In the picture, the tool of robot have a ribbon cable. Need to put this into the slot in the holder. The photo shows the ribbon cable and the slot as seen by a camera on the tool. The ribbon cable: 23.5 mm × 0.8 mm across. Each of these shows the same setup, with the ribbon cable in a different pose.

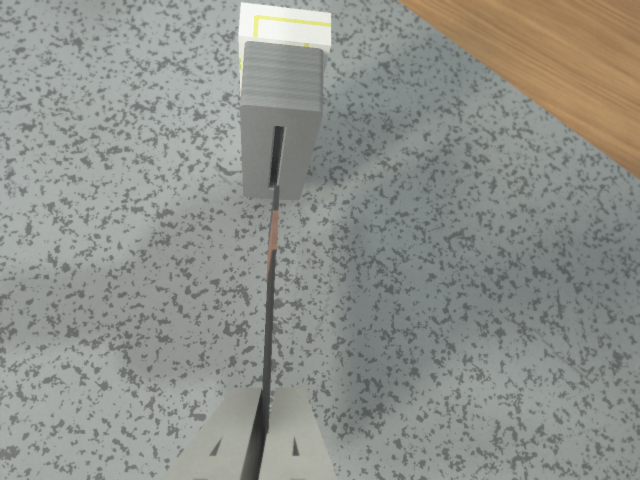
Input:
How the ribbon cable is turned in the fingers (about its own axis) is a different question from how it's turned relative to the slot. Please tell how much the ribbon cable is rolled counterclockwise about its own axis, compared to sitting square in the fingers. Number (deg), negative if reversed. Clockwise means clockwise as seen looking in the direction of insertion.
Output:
-8
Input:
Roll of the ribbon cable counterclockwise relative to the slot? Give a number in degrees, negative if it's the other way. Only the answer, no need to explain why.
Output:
0
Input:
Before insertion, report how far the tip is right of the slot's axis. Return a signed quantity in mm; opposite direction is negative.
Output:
-0.1
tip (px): [273, 212]

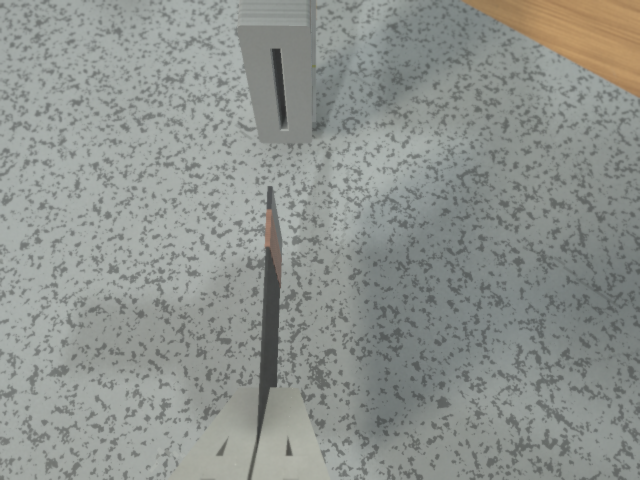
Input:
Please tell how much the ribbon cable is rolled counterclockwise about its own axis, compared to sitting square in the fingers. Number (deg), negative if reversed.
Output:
0
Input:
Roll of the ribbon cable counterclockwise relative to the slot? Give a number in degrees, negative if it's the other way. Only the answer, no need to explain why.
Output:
0
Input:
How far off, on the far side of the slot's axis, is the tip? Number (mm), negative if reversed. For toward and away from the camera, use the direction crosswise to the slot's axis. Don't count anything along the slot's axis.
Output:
0.0
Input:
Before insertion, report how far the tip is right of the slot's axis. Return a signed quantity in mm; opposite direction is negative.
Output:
0.0
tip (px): [276, 216]

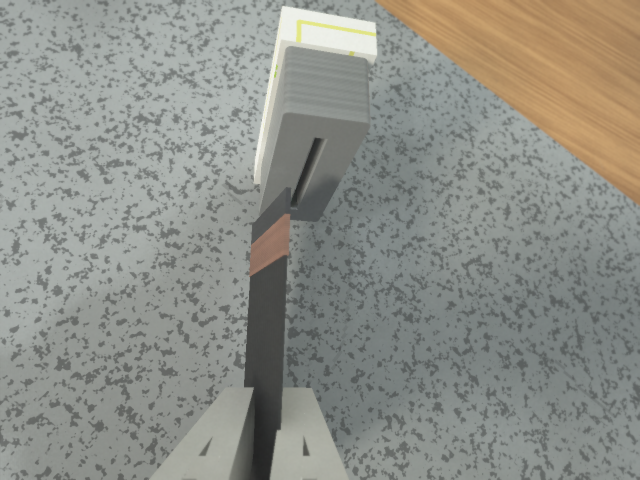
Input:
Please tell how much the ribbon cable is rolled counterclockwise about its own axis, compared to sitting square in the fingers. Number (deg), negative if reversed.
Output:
-19
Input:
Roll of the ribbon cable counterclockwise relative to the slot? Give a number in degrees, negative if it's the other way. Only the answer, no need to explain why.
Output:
-8
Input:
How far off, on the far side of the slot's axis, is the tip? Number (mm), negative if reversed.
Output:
2.7
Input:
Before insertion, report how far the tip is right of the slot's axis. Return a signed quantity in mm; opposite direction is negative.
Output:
-5.8
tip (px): [269, 208]

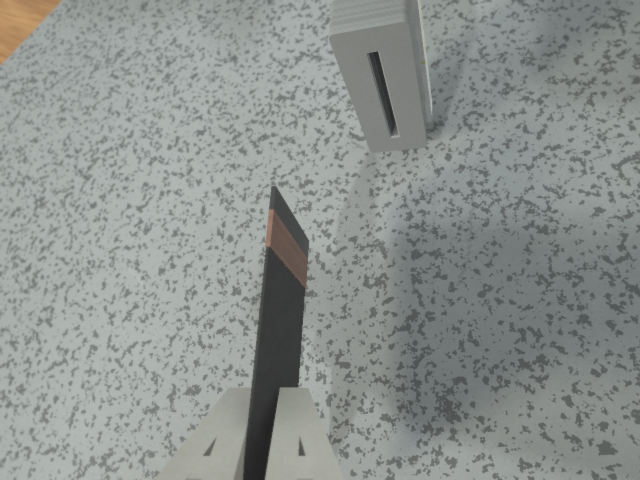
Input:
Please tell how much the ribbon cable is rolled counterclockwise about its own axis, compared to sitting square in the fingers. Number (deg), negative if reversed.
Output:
12
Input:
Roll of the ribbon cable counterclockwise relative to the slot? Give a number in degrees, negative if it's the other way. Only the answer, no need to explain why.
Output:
-5
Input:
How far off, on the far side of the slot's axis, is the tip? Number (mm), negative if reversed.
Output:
5.4
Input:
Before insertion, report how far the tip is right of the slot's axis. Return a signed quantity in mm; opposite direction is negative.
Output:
-15.7
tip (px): [292, 216]

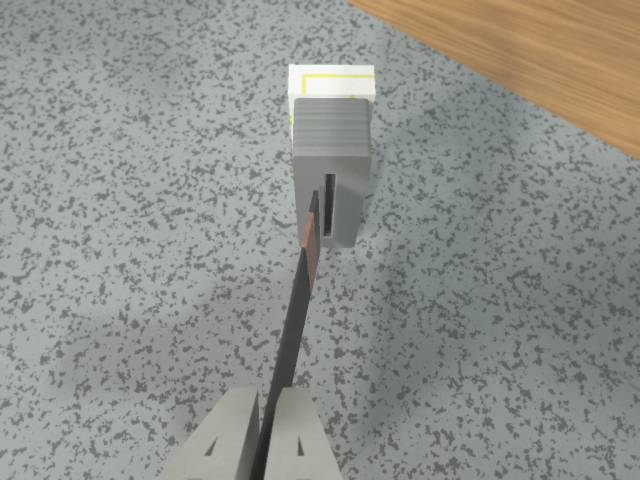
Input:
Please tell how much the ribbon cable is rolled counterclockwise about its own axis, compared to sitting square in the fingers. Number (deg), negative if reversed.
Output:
2
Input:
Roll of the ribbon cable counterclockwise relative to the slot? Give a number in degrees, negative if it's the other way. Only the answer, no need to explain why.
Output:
2
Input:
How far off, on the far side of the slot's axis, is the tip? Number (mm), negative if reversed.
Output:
-0.2
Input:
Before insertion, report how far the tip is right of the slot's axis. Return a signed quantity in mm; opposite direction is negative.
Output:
-2.1
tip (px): [317, 223]

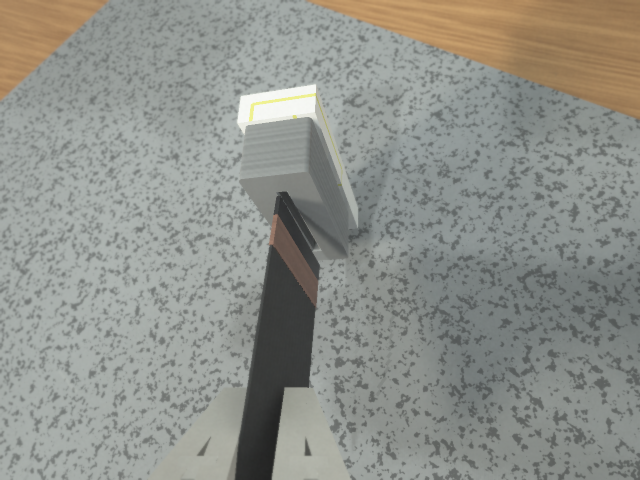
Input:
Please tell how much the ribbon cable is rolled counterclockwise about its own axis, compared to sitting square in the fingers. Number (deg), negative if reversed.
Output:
17
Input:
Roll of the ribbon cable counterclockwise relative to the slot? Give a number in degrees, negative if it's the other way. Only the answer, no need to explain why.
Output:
3
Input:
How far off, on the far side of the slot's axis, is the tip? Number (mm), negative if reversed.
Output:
0.2
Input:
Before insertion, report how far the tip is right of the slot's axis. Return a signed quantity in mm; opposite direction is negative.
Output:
-0.1
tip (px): [300, 234]

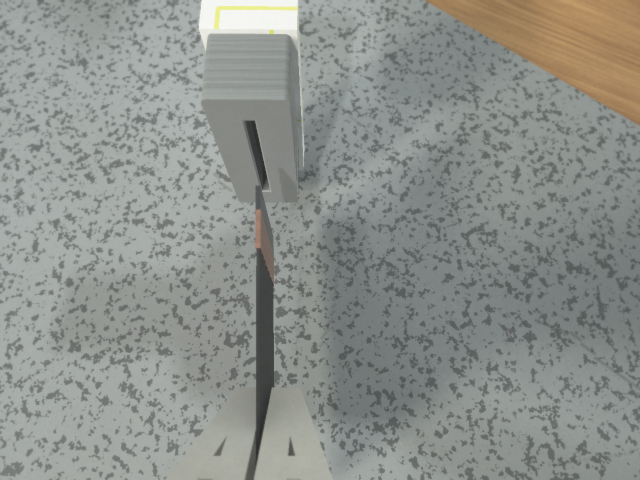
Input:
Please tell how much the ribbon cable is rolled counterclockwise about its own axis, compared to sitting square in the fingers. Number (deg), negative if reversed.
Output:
0
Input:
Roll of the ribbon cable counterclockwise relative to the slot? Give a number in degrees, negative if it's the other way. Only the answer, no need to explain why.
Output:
0
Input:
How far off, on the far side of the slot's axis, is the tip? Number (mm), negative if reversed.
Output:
5.1
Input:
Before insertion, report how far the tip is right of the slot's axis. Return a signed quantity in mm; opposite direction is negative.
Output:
1.6
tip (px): [265, 214]

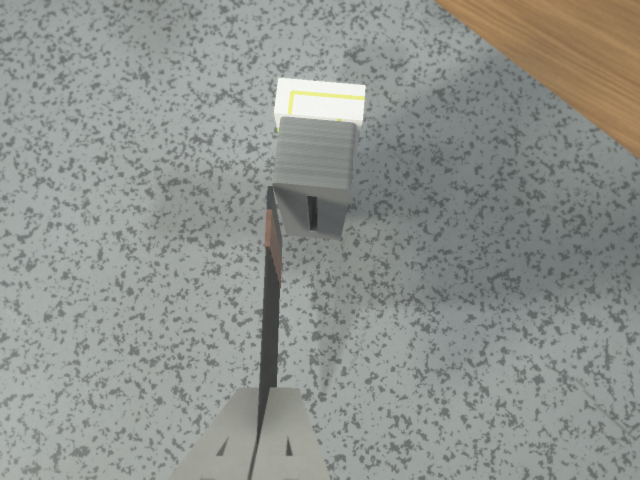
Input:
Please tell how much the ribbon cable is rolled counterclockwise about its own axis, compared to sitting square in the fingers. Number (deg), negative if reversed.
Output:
0
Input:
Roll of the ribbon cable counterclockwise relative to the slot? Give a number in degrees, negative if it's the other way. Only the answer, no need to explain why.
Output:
0
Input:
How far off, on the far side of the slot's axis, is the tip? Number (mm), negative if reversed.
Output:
-4.1
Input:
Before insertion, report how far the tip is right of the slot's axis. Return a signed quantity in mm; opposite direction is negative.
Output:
-6.7
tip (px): [276, 216]
